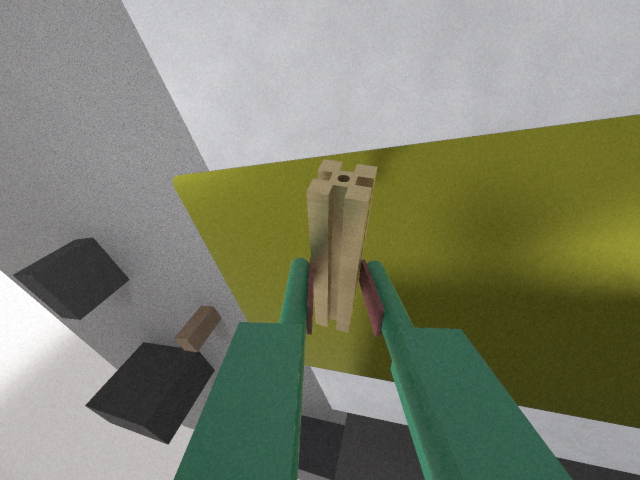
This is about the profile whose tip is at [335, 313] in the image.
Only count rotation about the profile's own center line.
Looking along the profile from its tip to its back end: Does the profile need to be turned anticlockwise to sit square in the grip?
No
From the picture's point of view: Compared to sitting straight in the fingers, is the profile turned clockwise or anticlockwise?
Clockwise
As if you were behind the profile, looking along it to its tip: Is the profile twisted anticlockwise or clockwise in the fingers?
Clockwise
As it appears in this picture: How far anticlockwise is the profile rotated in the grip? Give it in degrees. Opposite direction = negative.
-16
